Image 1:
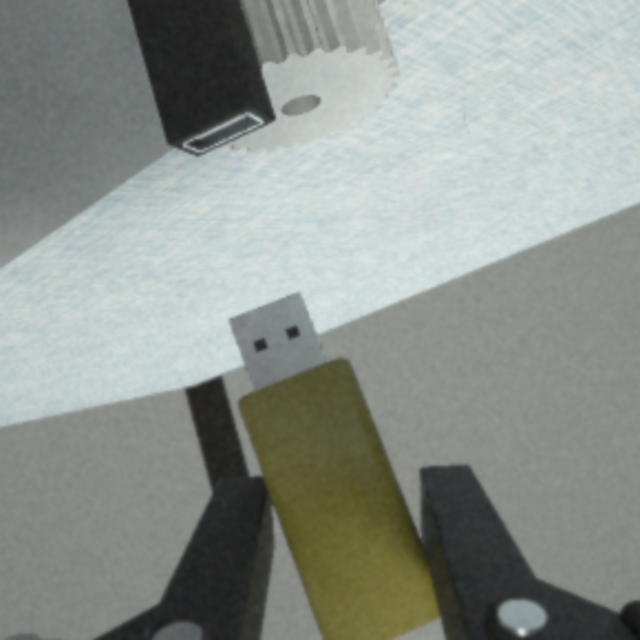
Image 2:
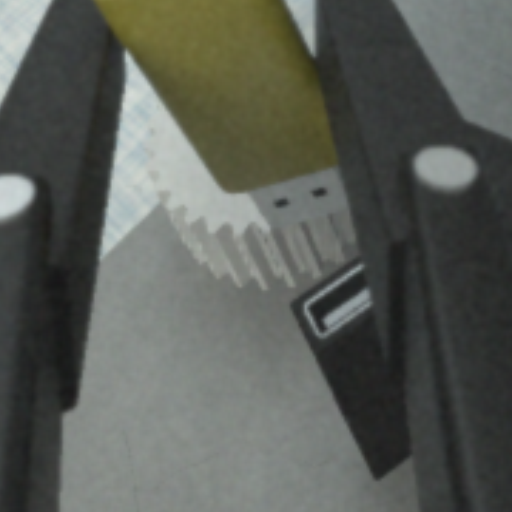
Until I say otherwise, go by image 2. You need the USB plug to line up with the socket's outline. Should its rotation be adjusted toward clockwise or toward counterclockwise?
It should be adjusted toward counterclockwise.
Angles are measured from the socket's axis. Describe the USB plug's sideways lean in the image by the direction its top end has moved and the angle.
Left, 4.8°
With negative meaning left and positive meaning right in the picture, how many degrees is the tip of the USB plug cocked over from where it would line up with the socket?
4.8°
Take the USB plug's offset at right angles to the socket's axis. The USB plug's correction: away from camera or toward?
Away from the camera.
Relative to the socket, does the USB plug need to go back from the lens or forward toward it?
Back from the lens, 3.0 mm.
